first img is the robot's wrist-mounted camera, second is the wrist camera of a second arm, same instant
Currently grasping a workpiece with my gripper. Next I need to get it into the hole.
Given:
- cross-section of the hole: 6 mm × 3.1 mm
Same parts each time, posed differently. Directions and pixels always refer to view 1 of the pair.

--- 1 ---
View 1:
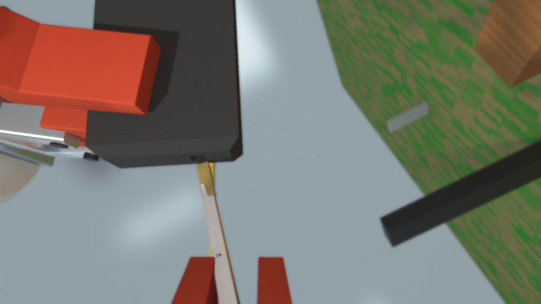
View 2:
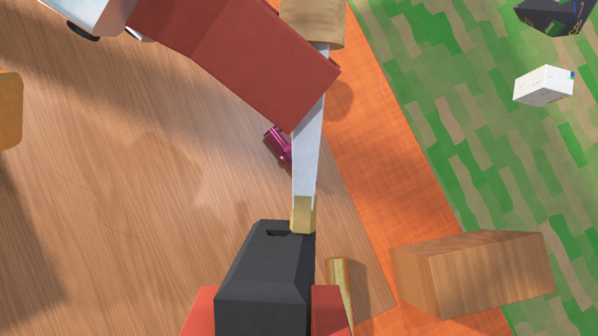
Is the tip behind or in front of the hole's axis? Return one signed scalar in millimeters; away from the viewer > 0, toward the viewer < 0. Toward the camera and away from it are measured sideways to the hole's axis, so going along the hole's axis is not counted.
5
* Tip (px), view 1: [203, 164]
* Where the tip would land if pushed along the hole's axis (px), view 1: [203, 163]

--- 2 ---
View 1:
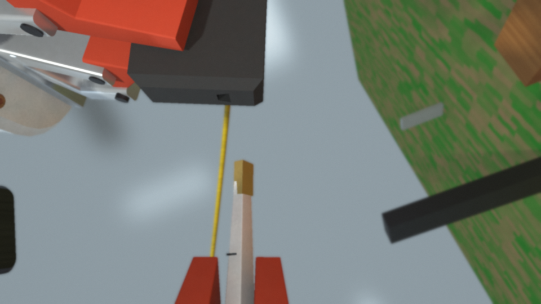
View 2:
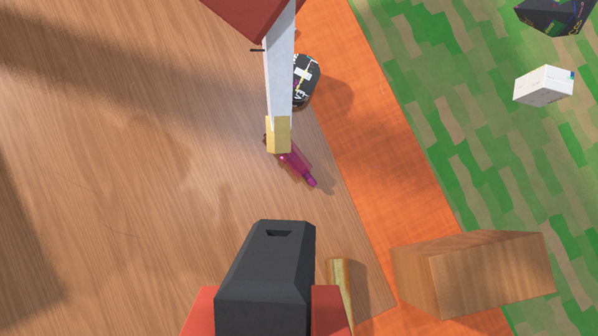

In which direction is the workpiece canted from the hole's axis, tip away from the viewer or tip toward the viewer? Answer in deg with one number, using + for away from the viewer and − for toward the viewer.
2

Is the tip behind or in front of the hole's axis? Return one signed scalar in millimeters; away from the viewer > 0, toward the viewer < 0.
-1
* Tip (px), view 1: [243, 162]
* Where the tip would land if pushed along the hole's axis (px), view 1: [246, 98]

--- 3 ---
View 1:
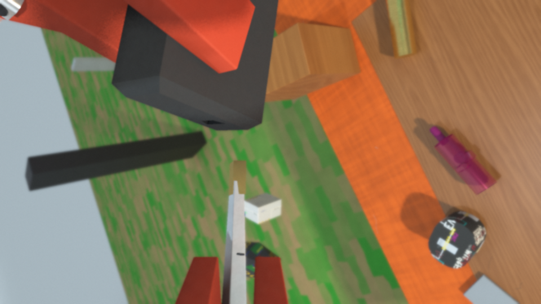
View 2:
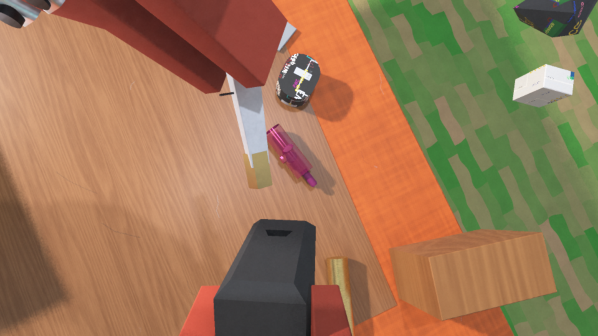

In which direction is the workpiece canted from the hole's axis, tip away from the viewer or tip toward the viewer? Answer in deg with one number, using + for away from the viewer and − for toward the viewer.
6

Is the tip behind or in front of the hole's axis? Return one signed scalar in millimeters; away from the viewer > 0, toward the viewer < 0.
2
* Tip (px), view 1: [237, 162]
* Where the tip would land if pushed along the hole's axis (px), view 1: [242, 128]

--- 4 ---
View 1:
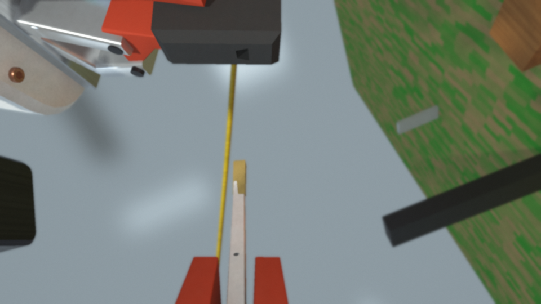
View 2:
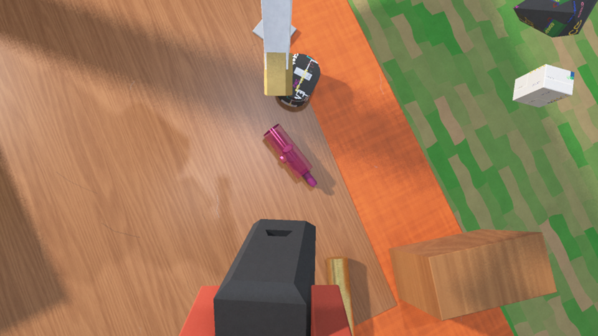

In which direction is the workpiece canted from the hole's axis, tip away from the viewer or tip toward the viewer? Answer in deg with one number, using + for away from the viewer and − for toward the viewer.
0

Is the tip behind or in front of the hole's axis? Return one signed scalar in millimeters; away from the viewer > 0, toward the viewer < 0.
0
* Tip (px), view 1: [240, 162]
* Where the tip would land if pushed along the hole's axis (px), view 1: [242, 54]
